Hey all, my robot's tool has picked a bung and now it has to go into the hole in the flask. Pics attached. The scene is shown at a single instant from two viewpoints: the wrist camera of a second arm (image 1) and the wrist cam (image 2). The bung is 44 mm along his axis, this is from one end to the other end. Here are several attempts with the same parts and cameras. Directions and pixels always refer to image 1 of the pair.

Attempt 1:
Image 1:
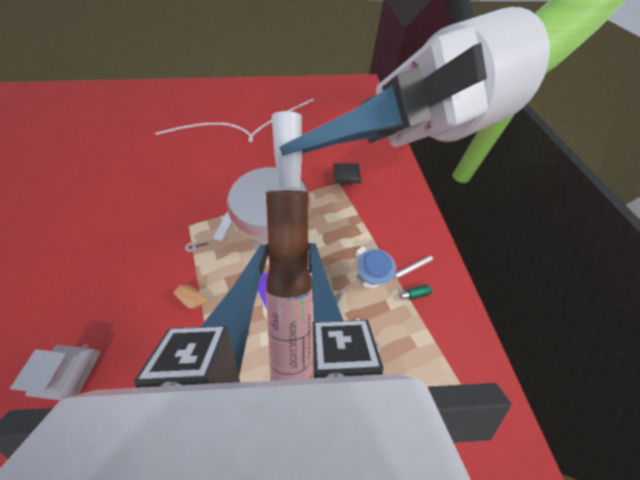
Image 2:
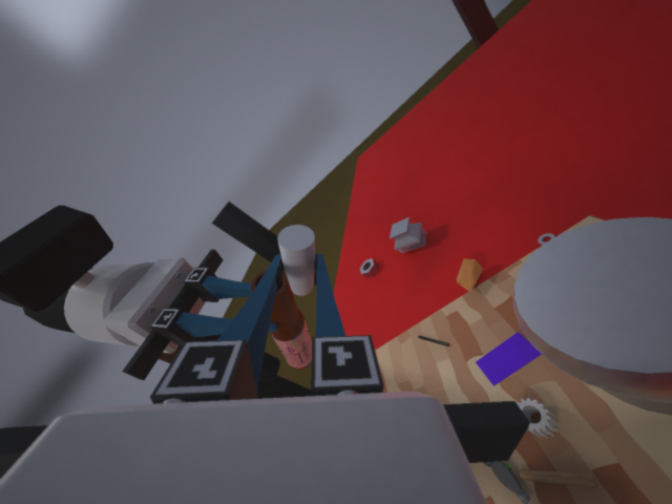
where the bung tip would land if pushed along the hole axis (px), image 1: (289, 189)
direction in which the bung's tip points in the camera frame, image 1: [0.02, 0.98, 0.18]

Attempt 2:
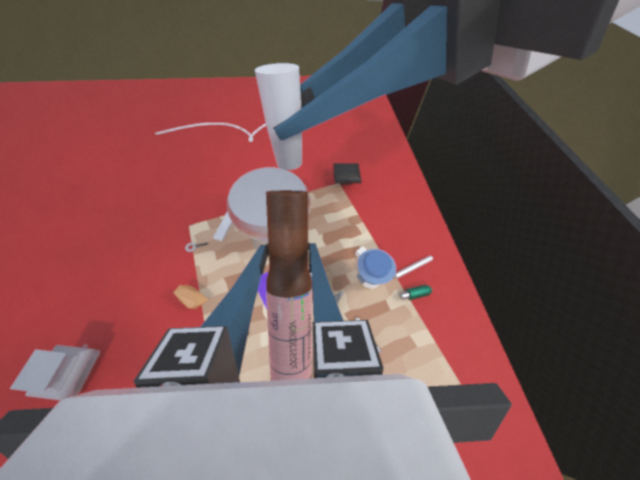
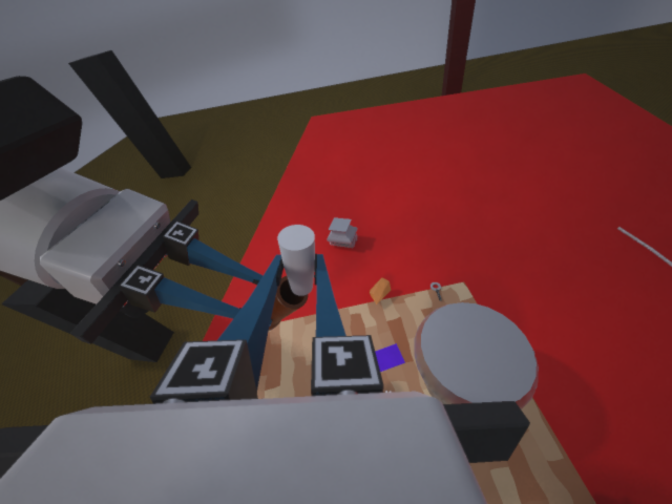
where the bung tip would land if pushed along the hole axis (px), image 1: (290, 191)
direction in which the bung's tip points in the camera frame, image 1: [0.03, 0.68, 0.73]
